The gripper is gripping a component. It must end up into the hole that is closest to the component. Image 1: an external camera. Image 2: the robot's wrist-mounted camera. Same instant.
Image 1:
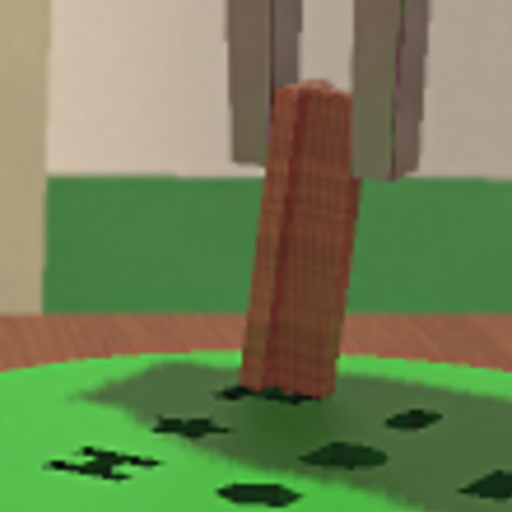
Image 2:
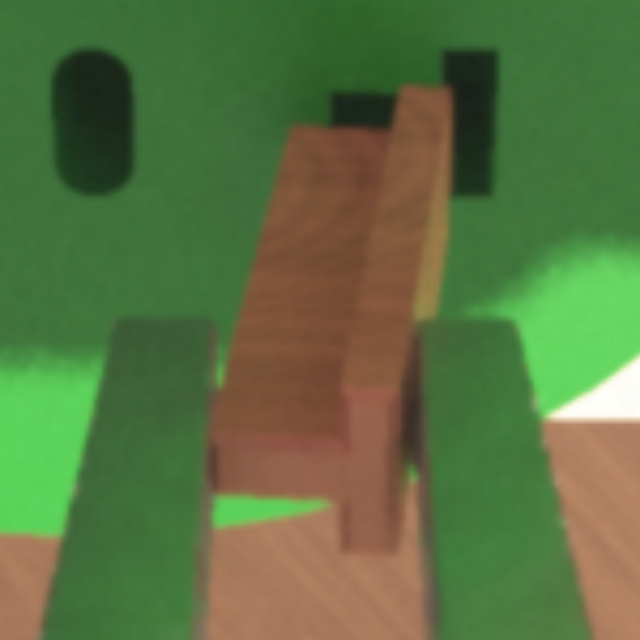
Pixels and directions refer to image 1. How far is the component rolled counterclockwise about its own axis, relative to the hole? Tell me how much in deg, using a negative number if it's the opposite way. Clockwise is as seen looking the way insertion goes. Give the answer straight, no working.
0
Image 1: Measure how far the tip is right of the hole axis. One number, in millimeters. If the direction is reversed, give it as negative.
3.8
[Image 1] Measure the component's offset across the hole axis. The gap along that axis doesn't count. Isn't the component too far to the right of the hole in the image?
Yes
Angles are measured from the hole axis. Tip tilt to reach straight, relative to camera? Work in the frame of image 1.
3° toward the camera.
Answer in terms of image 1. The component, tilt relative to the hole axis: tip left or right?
left
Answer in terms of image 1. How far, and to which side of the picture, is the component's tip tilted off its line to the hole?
4° to the left
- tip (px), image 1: (291, 390)
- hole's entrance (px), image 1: (266, 394)
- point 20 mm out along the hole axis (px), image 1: (272, 266)
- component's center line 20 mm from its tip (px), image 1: (307, 265)
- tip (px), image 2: (371, 152)
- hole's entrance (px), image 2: (412, 125)
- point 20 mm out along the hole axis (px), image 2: (417, 248)
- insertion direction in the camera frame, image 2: [0.01, -0.39, 0.92]
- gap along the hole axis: 0.7 mm
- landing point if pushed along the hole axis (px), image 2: (371, 148)
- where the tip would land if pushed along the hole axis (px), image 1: (291, 394)
